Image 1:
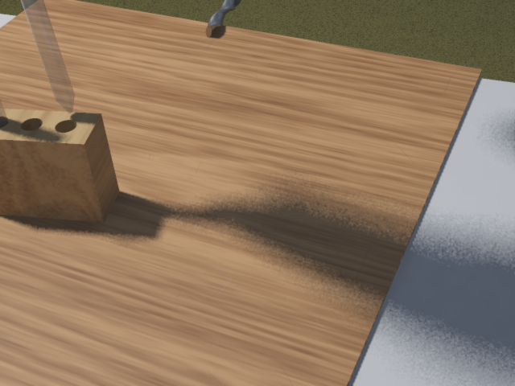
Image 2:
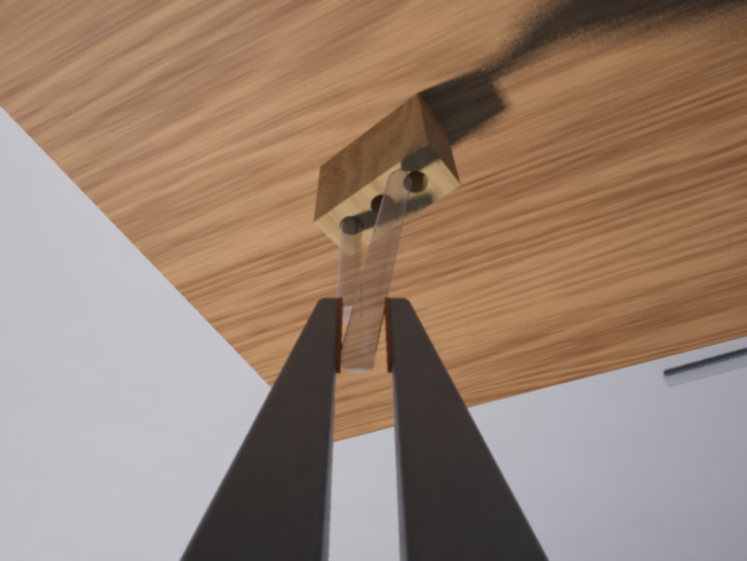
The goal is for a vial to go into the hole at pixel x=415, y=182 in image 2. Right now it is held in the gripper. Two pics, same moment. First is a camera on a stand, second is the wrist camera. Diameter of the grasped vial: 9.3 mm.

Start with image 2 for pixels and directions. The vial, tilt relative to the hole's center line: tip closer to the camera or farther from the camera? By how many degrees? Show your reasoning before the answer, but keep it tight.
Tip at [402, 170]
50 mm back along its center line: [384, 245]
If it were straight, that would be at [410, 247]
The difference has a component of 4.2 px closer to the camera
At about 2.4 px/mm, that's 4.2 / 2.4 = 1.8 mm
Its back end leans asin(1.8 / 50) = 2° that way, so its tip points farther from the camera
=> farther, 2°
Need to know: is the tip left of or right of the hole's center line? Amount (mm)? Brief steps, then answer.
Tip at [402, 170], hole at [415, 182]
Gap along the axis ≈ 1.9 mm
Pushed straight in, it lands at [401, 168]
Its miss has a component of 12.0 px left
Scale that way ≈ 2.46 px/mm
Offset = 12.0 / 2.46 = 4.9 mm
=> left, 4.9 mm
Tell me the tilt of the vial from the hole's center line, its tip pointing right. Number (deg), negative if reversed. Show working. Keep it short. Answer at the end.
Tip at [402, 170]
50 mm back along its center line: [384, 245]
If it were straight, that would be at [410, 247]
The difference has a component of 26.2 px left
At about 3.04 px/mm, that's 26.2 / 3.04 = 8.6 mm
Its back end leans asin(8.6 / 50) = 10° that way, so its tip points right
=> 10
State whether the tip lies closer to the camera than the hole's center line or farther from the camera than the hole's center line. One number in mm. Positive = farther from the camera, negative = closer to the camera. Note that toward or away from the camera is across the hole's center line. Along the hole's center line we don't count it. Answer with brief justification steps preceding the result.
Image 2: tip at [402, 170], hole at [415, 182]
Image 1: tip at [70, 112], hole at [65, 126]
Let g be the gap along the axis, d the offset away from image 2's camera, and s the offset to the right in image 2
s ≈ -4.9 mm
In image 2 it looks -5.5 mm out along the axis: 0.52 g + 0.85 d + 0.02 s = -5.5
In image 1 it looks 6.0 mm out along the axis: 0.83 g - 0.29 d - 0.47 s = 6.0
Solving: g = 1.8 mm, d = -7.5 mm
=> -7.5
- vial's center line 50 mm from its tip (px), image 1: [36, 13]
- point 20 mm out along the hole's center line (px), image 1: [56, 90]
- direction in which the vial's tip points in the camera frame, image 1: [0.17, 0.83, 0.53]
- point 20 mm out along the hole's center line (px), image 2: [419, 209]
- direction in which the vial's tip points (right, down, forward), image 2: [0.16, -0.65, 0.74]
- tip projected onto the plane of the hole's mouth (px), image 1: [71, 115]
